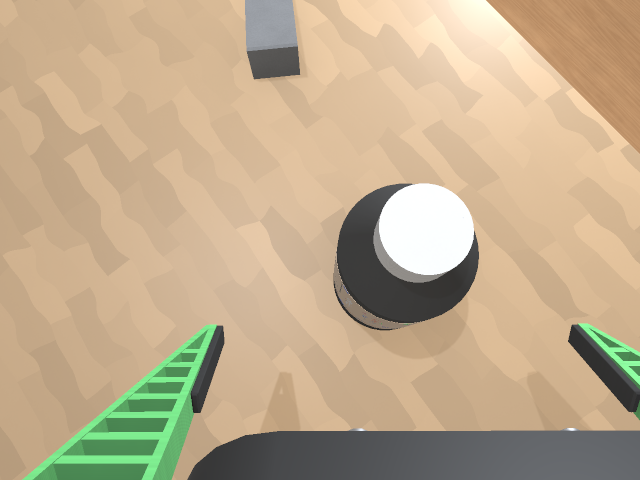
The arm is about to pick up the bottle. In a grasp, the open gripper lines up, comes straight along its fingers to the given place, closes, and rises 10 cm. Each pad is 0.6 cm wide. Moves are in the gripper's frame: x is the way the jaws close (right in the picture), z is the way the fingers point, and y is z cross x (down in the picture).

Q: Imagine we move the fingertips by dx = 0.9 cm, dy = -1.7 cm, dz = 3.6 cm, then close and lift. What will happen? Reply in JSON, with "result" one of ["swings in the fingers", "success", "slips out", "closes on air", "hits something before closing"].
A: {"result": "success"}

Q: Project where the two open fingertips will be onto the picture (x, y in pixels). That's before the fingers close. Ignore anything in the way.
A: [264, 238] and [553, 237]

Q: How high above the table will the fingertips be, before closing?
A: 6.9 cm
